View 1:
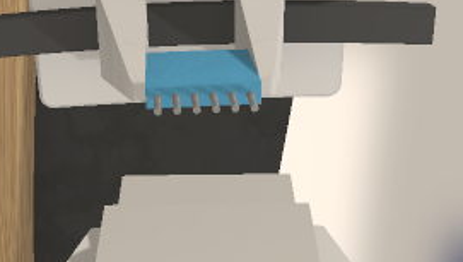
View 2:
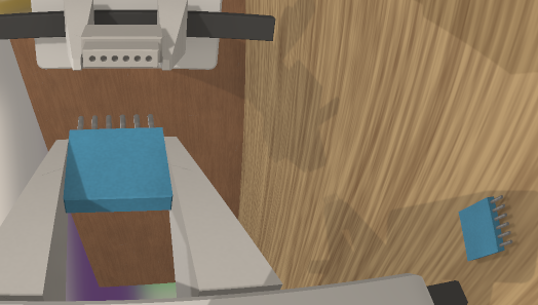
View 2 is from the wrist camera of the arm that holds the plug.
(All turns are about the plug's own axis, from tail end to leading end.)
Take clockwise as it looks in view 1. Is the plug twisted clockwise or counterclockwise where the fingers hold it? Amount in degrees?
0.0 degrees
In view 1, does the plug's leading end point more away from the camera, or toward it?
Toward
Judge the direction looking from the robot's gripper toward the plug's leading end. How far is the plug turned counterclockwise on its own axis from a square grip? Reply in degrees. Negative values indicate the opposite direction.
0.0
